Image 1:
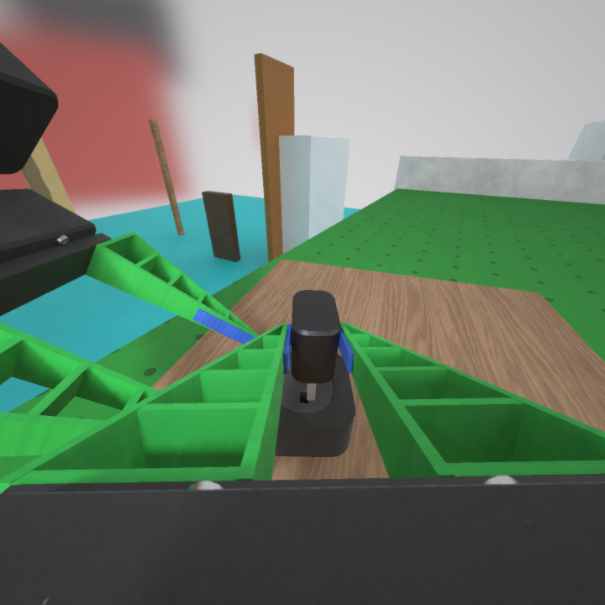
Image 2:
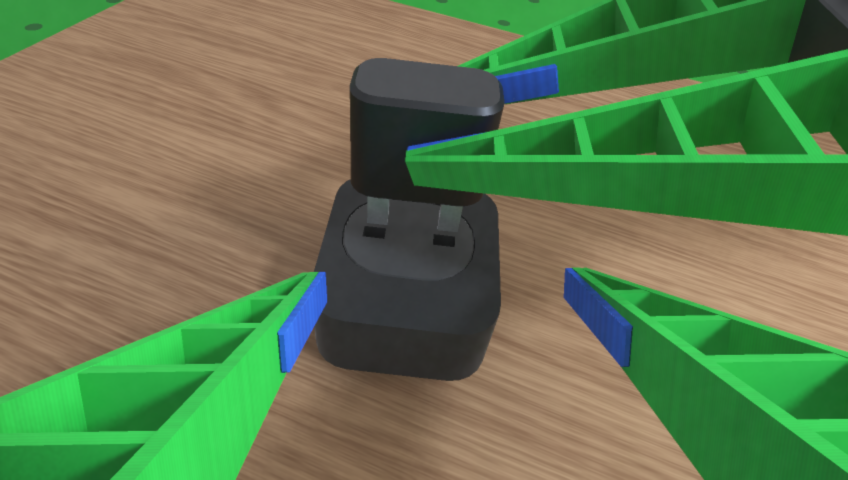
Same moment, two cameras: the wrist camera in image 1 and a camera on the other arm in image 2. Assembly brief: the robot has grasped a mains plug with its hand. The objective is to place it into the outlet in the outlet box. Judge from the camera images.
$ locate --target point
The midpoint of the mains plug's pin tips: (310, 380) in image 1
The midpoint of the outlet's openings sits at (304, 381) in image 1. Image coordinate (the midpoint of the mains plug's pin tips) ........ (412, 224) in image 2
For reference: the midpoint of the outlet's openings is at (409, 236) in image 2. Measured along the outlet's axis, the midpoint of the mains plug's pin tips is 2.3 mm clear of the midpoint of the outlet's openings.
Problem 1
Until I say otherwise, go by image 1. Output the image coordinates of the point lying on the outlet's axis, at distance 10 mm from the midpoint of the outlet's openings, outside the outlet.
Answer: (304, 369)
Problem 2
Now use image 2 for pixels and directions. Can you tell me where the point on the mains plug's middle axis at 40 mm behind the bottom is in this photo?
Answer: (425, 114)
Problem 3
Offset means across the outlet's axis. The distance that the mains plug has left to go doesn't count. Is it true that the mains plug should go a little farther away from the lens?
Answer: No
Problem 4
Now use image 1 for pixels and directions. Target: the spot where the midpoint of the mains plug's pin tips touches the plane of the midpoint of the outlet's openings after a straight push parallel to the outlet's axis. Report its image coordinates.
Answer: (309, 382)
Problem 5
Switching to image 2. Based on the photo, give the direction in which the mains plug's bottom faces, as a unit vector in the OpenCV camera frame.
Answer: [-0.09, 0.69, 0.72]
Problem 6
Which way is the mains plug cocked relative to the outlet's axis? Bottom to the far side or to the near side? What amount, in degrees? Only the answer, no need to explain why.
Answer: near side, 1.4 degrees
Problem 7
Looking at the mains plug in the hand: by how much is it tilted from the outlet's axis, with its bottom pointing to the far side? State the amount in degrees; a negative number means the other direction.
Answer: -1.4
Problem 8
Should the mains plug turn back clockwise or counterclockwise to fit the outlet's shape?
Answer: clockwise
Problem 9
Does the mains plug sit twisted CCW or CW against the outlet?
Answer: It sits twisted 1.5° CCW.
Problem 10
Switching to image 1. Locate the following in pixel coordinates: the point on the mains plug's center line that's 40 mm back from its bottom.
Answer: (314, 324)
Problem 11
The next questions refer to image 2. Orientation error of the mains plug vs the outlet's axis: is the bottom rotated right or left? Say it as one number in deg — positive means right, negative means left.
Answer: -0.1
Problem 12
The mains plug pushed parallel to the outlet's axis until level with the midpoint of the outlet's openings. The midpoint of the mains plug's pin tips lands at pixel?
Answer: (412, 229)
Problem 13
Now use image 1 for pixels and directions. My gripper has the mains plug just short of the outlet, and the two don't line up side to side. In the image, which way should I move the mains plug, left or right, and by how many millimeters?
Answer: Left, 3 mm
